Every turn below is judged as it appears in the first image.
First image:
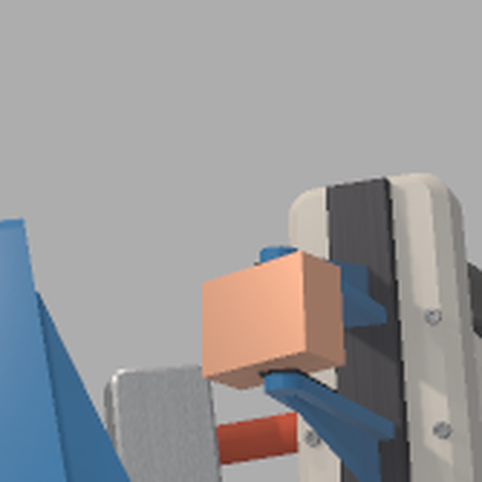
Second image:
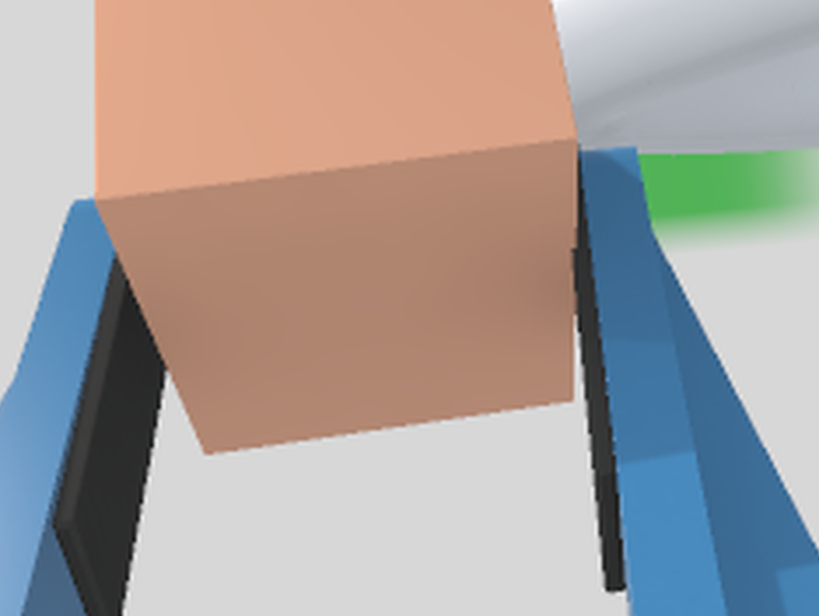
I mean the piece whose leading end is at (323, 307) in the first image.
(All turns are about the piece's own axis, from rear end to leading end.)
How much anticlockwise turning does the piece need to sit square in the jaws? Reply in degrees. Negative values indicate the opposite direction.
4
